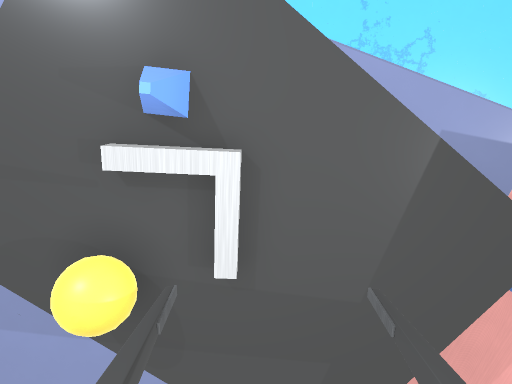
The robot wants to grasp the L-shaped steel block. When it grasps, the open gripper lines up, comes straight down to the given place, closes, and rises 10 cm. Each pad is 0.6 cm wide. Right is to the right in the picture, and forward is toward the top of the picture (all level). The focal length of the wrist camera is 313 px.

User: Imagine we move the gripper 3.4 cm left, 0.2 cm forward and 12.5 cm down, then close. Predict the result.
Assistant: It's held firmly, and lifts cleanly.

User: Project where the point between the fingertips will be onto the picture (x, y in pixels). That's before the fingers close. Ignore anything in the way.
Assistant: [227, 212]
